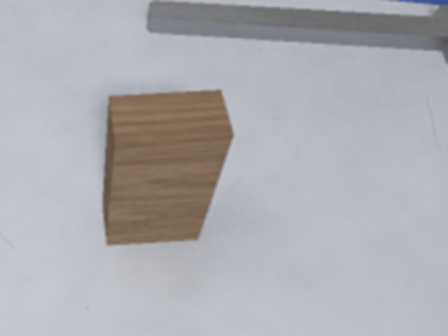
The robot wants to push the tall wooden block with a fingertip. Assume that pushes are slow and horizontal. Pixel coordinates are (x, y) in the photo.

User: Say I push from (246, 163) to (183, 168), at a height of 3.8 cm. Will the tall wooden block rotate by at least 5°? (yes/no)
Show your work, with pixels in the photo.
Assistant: In the photo, it goes mostly left.
The center of mass is at (158, 175). Projected to the push's height, it's at (156, 184).
The push's line passes above the center of mass.
Pushing left, above the center of mass, turns it counterclockwise.
Answer: yes
